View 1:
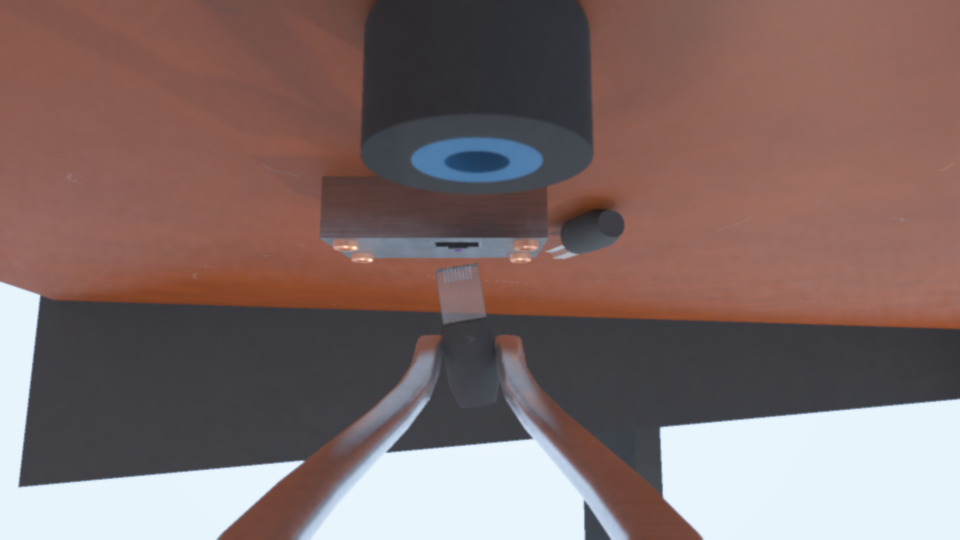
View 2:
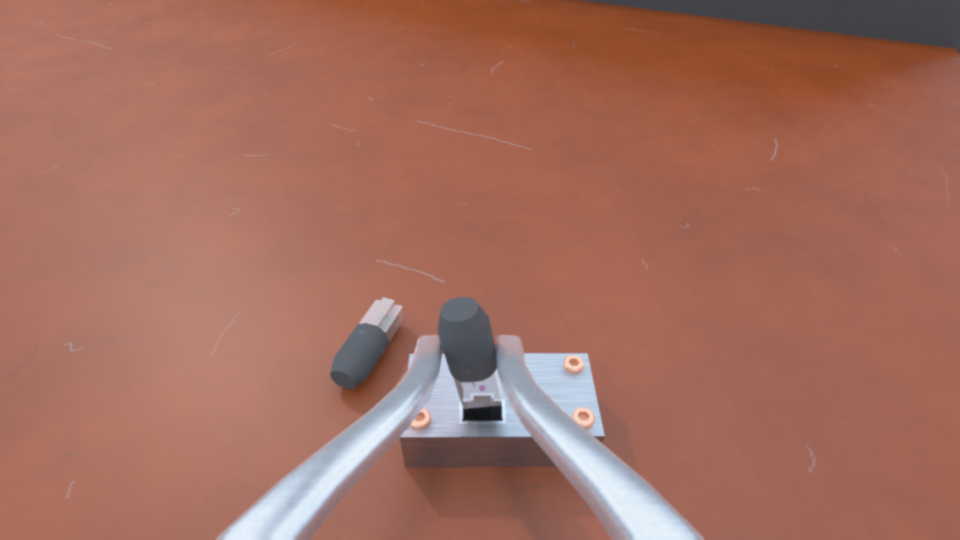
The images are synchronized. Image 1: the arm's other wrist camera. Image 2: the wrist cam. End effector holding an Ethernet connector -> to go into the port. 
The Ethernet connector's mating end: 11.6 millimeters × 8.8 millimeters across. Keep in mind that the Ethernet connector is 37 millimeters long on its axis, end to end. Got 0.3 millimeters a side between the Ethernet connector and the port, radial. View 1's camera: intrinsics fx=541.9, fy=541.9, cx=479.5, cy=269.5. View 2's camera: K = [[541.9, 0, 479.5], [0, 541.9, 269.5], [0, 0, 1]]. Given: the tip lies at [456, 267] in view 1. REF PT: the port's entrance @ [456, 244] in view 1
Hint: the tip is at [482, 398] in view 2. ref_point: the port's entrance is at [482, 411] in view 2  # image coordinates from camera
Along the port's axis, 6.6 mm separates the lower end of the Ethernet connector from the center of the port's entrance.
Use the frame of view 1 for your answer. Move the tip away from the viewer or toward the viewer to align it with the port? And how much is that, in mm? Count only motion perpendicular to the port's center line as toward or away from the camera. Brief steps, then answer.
View 1: tip at [456, 267], port at [456, 244]
View 2: tip at [482, 398], port at [482, 411]
Let g be the gap along the axis, d the offset away from view 1's camera, and s the offset to the right in view 1
s ≈ 0.0 mm
In view 1 it looks 6.5 mm out along the axis: 0.98 g + 0.19 d = 6.5
In view 2 it looks 3.8 mm out along the axis: 0.58 g + 0.81 d + 0.03 s = 3.8
Solving: g = 6.6 mm, d = -0.1 mm
Answer: away, 0.1 mm

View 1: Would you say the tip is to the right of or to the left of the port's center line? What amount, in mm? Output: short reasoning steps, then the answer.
Tip at [456, 267], port at [456, 244]
Gap along the axis ≈ 6.6 mm
Pushed straight in, it lands at [456, 244]
Its miss has a component of 0.1 px to the left
Scale that way ≈ 3.61 px/mm
Offset = 0.1 / 3.61 = 0.0 mm
Answer: 0.0 mm

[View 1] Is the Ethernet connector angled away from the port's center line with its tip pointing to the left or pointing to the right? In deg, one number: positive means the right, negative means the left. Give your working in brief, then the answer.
Tip at [456, 267]
30 mm back along its center line: [474, 377]
If it were straight, that would be at [455, 378]
The difference has a component of 18.1 px to the right
At about 3.73 px/mm, that's 18.1 / 3.73 = 4.9 mm
Its rear end leans asin(4.9 / 30) = 9° that way, so its tip points to the left
Answer: -9

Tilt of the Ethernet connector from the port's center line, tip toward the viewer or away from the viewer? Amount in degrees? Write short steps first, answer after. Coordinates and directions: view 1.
If it were straight, the Ethernet connector would be seen about 82° from end-on
It's seen about 81° from end-on
Its rear end leans 82 - 81 = 1° toward the viewer, so its tip points away from the viewer
Answer: away, 1°
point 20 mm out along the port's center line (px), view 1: [456, 316]
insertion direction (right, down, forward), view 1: [0.00, -0.99, 0.14]
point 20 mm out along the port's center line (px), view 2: [482, 368]
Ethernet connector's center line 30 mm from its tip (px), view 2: [464, 328]
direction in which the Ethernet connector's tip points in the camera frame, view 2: [0.16, 0.75, 0.64]
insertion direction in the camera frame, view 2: [0.00, 0.77, 0.64]
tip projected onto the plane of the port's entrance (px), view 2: [482, 411]
